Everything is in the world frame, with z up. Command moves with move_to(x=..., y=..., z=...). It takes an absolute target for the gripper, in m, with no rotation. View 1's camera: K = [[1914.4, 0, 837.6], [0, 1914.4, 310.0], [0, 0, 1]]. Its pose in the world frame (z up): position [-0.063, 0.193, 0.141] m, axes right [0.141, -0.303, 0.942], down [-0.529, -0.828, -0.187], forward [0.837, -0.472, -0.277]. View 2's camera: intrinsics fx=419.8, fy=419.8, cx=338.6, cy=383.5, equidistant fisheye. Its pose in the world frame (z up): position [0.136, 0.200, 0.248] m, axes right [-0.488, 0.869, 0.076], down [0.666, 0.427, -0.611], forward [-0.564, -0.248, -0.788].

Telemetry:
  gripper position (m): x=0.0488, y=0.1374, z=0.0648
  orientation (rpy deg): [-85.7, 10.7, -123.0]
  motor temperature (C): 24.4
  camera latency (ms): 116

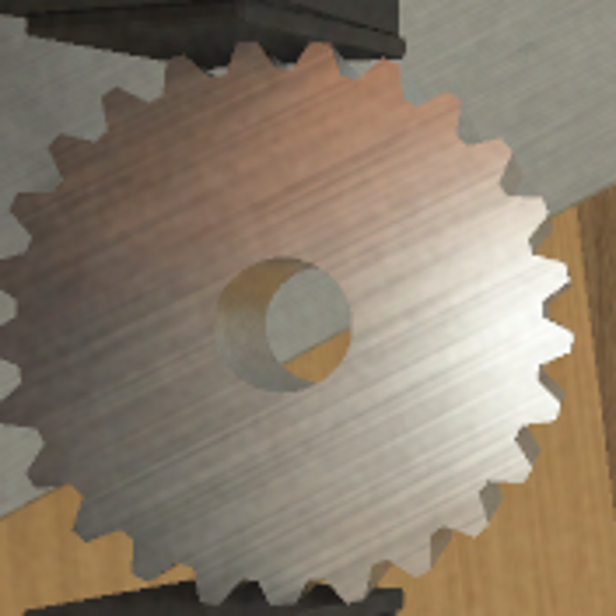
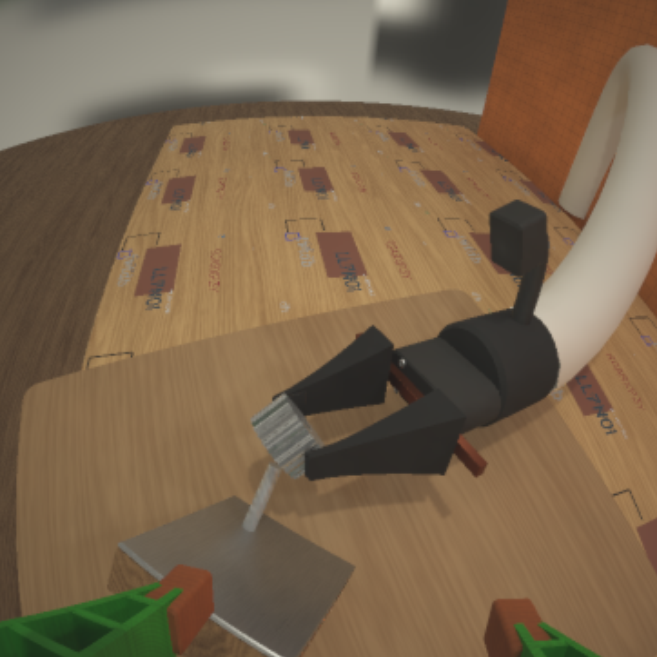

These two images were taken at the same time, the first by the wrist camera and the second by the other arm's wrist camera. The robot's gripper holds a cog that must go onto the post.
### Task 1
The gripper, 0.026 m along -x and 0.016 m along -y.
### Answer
move_to(x=0.0228, y=0.1214, z=0.0648)
